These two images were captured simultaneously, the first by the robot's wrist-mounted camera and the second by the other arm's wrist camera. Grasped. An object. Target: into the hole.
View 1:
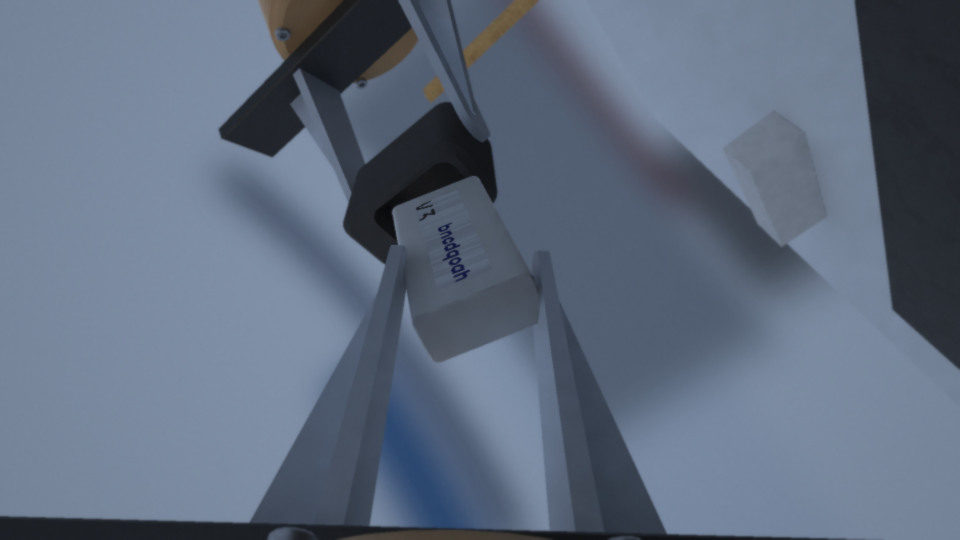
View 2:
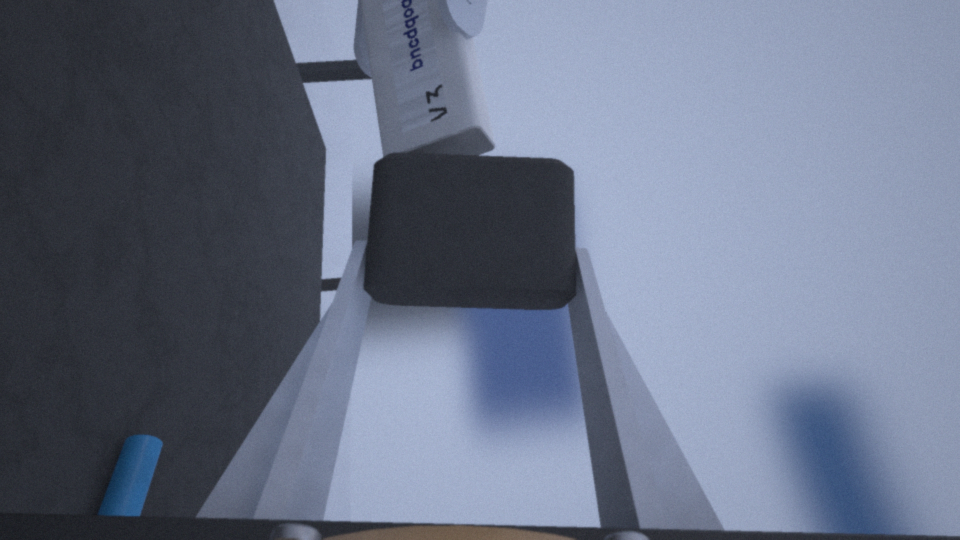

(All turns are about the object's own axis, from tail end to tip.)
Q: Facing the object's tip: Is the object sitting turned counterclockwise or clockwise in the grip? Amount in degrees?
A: Clockwise, 20 deg

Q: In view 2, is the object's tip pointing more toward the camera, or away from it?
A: Toward

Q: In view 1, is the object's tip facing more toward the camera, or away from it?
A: Away
